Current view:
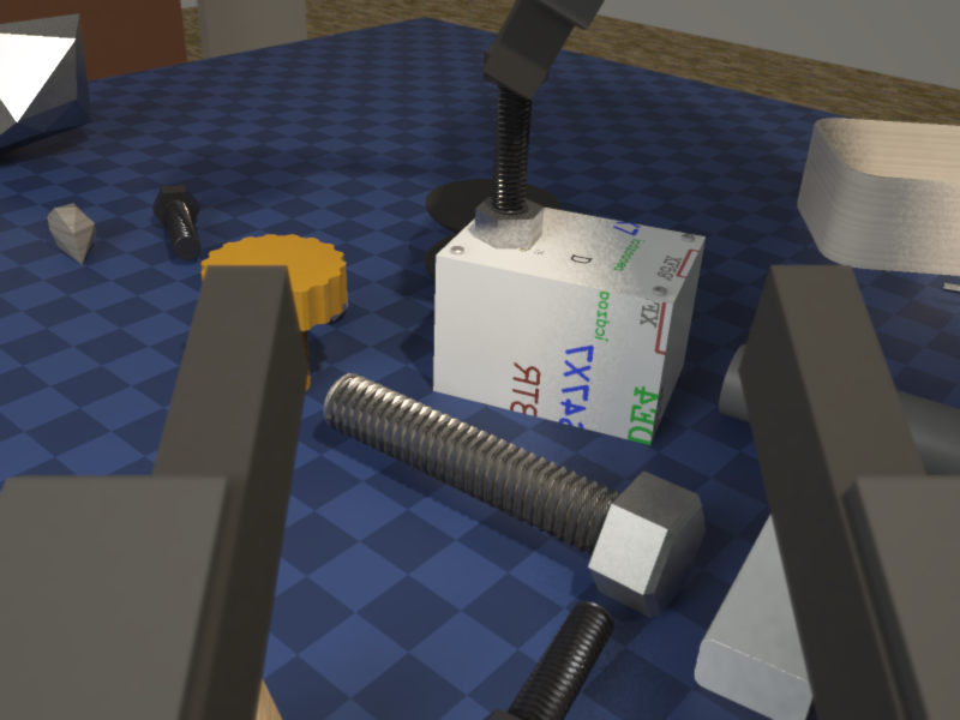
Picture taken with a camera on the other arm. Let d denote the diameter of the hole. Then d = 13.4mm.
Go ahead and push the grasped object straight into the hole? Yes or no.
No. Shift the grasped object 0.07 cm right and 0.06 cm to the far side. Then guide it straight in.
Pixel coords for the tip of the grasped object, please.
(508, 207)
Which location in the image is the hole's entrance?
(510, 207)
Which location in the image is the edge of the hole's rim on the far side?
(510, 200)
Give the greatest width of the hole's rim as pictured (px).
39 px
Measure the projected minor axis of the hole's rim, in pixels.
15 px
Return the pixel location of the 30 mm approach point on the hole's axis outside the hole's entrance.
(515, 122)
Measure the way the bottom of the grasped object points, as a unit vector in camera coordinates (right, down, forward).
[-0.04, 0.86, 0.51]
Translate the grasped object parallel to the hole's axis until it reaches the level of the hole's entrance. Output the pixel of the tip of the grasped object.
(508, 208)
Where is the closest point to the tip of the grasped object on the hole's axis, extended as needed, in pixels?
(510, 207)
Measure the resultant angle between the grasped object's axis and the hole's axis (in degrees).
0°
